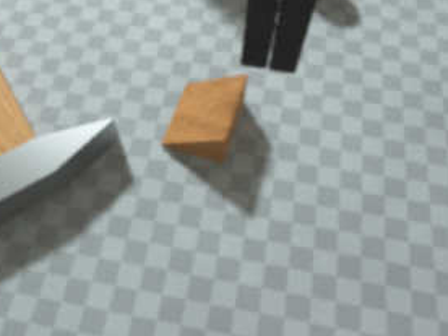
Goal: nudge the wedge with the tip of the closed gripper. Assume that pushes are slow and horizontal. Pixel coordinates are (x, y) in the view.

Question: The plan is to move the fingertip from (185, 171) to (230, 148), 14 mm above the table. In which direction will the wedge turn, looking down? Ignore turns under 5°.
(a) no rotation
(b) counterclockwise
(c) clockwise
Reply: b
